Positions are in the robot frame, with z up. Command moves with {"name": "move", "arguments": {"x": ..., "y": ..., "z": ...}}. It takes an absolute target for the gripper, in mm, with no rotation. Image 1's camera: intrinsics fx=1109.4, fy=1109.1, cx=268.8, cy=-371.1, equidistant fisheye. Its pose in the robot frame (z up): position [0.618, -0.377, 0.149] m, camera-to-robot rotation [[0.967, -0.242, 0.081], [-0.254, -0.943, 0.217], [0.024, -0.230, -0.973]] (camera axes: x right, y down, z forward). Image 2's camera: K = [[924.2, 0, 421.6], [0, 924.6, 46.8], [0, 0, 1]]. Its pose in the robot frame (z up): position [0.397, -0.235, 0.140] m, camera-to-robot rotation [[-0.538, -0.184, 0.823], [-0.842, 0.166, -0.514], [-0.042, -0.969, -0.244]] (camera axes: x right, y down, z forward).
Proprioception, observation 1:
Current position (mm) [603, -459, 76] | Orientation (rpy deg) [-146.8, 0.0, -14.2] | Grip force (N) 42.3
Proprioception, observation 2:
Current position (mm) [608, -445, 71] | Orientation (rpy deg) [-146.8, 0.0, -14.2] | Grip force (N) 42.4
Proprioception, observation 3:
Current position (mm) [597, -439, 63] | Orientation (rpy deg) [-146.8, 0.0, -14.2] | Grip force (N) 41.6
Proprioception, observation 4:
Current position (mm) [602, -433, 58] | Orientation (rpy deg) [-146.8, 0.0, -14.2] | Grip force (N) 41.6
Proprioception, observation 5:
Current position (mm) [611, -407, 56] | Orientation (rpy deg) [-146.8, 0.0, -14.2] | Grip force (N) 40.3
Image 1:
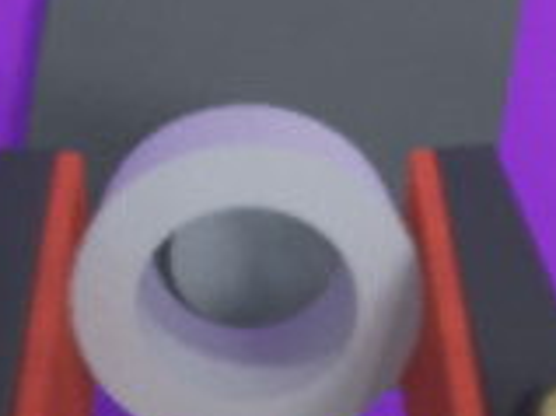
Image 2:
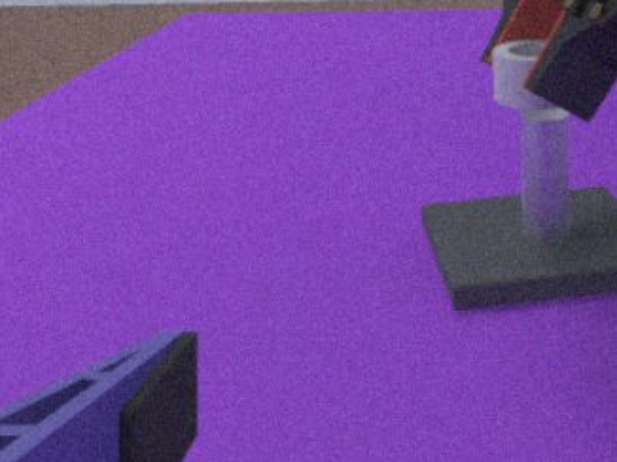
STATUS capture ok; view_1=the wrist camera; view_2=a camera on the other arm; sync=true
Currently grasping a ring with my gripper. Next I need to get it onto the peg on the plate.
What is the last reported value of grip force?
40.3 N
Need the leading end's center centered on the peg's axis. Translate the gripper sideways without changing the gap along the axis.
{"name": "move", "arguments": {"x": 611, "y": -410, "z": 56}}
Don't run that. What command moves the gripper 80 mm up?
{"name": "move", "arguments": {"x": 611, "y": -407, "z": 136}}
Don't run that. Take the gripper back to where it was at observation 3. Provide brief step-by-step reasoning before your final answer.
Now at [611, -407, 56]
Move by [-14, -32, 7]
x: 611 - 14 = 597
y: -407 - 32 = -439
z: 56 + 7 = 63
=> {"name": "move", "arguments": {"x": 597, "y": -439, "z": 63}}
